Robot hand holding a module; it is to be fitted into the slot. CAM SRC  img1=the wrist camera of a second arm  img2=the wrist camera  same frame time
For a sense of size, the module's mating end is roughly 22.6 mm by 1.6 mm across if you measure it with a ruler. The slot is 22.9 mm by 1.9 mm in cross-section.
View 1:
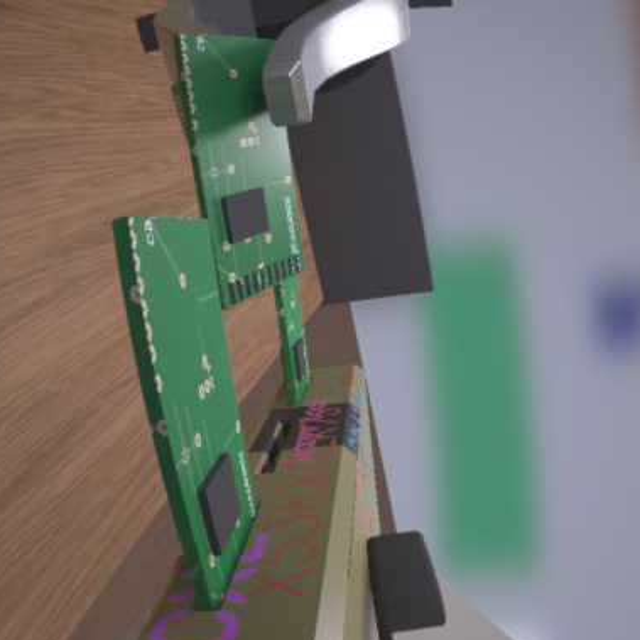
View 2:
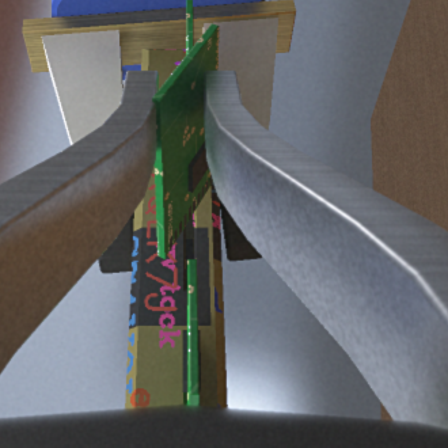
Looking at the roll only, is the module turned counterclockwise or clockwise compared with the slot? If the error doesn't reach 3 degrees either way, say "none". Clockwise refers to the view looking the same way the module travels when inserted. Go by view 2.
clockwise
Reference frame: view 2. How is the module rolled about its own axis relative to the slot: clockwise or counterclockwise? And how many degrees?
clockwise, 28 degrees
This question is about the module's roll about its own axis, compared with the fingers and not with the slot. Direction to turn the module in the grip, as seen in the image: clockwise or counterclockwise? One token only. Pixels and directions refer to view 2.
counterclockwise
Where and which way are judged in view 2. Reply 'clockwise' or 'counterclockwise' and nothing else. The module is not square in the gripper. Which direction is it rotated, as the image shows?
clockwise
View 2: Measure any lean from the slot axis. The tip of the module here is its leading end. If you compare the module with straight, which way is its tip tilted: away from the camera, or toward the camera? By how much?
Toward the camera, 10 degrees
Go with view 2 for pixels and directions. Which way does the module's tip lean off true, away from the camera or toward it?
Toward
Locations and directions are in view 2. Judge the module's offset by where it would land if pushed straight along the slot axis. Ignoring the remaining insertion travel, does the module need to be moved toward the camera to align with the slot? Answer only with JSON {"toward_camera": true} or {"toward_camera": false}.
{"toward_camera": false}
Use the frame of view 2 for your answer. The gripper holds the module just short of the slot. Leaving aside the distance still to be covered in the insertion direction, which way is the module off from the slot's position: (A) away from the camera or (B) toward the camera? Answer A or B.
B
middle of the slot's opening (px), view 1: [276, 443]
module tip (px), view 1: [265, 288]
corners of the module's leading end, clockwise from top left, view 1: [219, 310], [298, 270], [305, 270], [226, 310]
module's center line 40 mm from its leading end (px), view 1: [230, 58]
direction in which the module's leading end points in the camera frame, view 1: [0.11, 0.87, 0.49]
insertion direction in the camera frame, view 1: [0.11, 0.94, 0.32]
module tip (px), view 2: [187, 215]
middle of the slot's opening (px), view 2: [190, 239]
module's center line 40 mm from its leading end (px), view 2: [187, 75]
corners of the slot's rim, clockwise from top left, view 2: [185, 195], [193, 195], [194, 288], [186, 288]
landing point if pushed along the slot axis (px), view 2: [187, 268]
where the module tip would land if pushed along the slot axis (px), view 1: [286, 428]
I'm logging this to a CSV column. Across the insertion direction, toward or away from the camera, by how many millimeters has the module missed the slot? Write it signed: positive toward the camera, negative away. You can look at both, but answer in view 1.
-6.7
